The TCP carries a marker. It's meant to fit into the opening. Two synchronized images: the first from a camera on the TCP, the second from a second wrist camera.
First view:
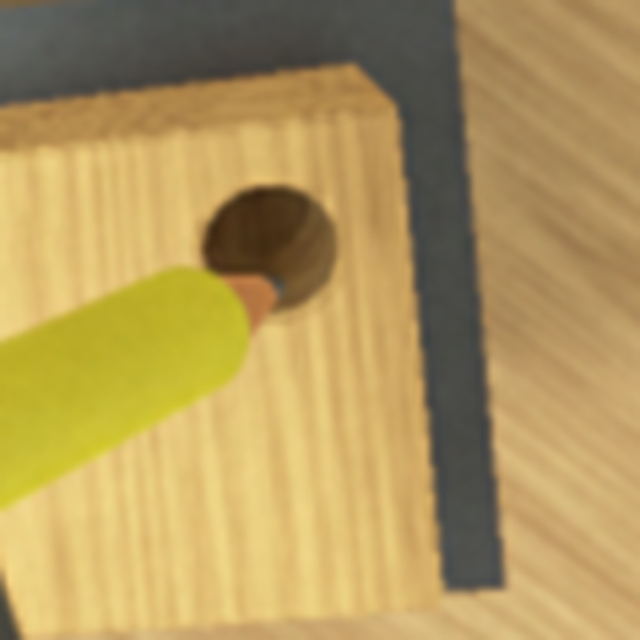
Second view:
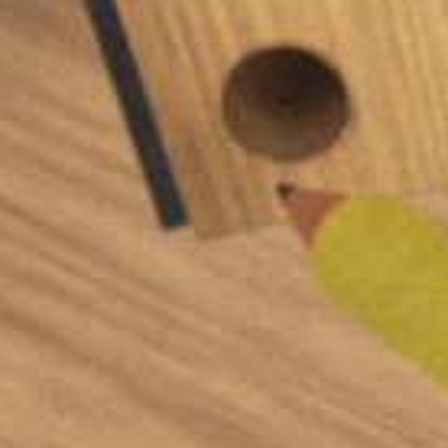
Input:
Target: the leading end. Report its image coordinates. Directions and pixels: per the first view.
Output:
(279, 284)
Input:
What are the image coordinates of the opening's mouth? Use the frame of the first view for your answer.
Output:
(270, 251)
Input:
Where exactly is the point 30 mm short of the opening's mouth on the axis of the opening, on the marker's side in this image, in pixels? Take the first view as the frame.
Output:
(295, 308)
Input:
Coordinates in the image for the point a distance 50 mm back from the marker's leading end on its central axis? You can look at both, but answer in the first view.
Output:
(57, 395)
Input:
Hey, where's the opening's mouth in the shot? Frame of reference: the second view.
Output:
(284, 109)
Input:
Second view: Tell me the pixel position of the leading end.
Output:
(280, 188)
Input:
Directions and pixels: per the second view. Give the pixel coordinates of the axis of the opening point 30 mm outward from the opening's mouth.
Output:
(265, 204)
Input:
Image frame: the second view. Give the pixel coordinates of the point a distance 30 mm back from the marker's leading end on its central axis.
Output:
(397, 272)
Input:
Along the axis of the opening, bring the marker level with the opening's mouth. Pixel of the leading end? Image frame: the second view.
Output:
(294, 116)
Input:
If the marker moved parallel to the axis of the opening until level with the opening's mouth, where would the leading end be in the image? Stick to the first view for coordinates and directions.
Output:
(261, 242)
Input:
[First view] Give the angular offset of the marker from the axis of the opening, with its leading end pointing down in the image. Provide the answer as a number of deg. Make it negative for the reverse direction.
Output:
-1.4
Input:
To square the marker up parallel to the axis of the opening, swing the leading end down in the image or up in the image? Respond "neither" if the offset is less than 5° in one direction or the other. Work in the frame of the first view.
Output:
neither
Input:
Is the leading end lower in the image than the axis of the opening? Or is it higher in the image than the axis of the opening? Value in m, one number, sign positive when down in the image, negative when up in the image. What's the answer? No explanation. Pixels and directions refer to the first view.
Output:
-0.0010
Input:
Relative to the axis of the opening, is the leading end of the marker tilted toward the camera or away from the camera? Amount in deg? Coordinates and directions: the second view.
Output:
away, 10.1°
